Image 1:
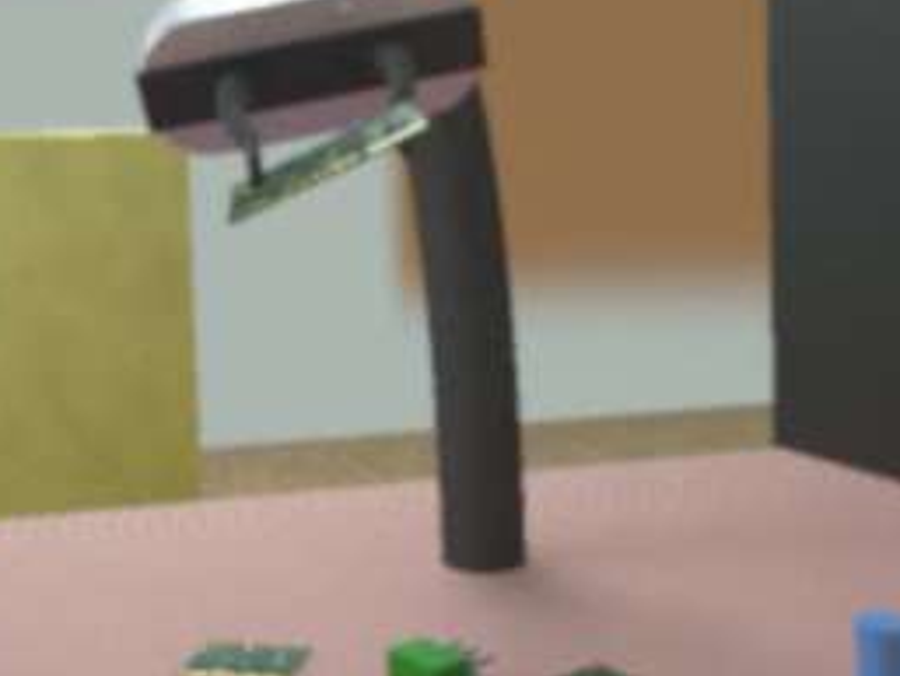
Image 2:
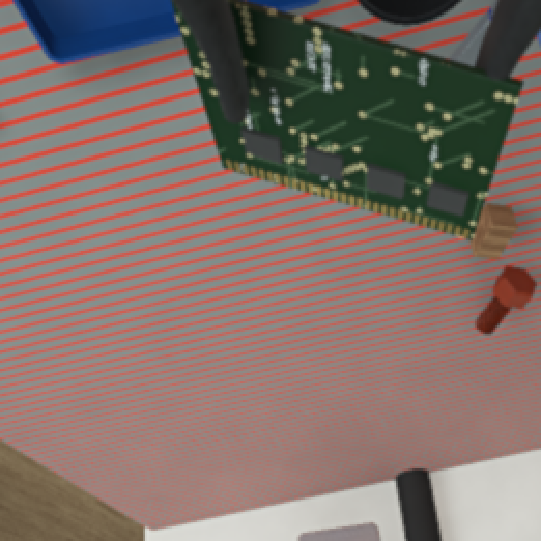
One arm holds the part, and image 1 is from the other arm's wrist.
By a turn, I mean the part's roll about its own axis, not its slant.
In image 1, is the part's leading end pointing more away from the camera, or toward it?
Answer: toward
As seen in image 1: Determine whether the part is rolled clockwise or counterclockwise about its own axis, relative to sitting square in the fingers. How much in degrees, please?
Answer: counterclockwise, 14.5 degrees
